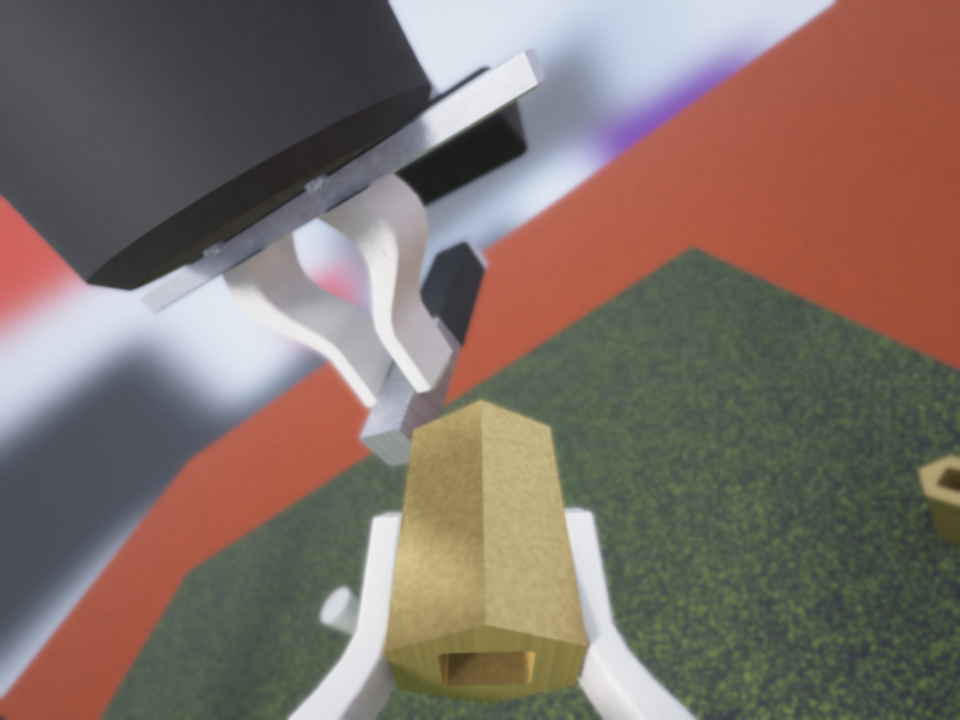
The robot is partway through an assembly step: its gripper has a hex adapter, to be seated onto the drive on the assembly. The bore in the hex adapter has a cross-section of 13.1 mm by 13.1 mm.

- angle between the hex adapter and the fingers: 8°
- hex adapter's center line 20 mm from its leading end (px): [484, 543]
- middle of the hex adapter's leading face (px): [482, 452]
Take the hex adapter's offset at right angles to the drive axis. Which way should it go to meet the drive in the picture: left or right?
Left
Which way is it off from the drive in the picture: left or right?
Right
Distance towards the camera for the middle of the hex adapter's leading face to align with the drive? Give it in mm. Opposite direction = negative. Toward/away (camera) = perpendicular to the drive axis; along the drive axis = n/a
-18.0
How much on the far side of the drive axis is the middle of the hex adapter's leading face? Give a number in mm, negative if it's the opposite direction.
-18.0
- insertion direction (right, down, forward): [0.17, -0.70, 0.69]
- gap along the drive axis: 5.7 mm
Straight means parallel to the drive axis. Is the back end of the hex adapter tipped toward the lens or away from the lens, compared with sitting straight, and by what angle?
Toward the lens, 9°
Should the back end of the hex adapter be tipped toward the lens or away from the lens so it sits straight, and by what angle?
Away from the lens, 9°
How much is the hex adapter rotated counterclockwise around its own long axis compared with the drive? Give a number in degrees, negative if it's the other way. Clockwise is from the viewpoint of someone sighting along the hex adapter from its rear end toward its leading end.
-30
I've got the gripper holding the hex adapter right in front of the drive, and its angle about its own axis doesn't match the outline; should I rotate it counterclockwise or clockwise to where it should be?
Rotate it 30° counterclockwise.
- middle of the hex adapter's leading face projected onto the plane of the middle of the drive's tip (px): [486, 430]
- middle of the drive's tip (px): [393, 448]
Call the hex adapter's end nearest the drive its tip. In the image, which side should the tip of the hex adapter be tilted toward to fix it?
Right
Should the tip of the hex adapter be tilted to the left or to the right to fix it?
The tip should be tilted to the right.
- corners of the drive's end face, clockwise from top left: [357, 438], [397, 428], [429, 458], [390, 466]
